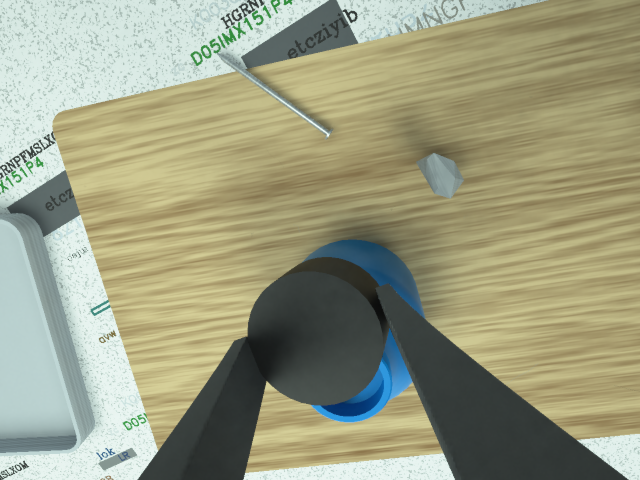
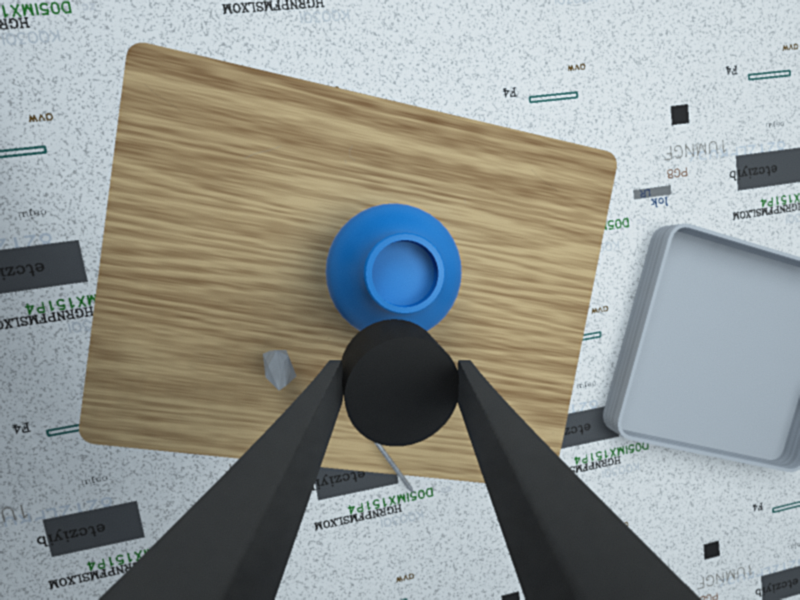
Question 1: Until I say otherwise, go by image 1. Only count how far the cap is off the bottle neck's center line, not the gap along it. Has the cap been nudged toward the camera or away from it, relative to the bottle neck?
Toward it
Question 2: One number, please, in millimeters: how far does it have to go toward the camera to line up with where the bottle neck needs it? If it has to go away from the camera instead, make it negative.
-37 mm
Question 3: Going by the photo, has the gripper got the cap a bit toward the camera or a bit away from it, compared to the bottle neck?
A bit toward the camera, 37 mm.
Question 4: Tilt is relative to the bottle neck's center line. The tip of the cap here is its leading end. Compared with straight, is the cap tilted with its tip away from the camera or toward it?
It's tilted with its tip away from the camera.
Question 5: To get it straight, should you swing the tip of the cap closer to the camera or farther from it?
closer
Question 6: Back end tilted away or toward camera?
toward
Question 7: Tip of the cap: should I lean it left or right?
Left.
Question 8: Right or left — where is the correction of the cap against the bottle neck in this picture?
Right
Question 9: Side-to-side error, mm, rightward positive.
-9 mm
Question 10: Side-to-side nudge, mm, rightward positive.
9 mm
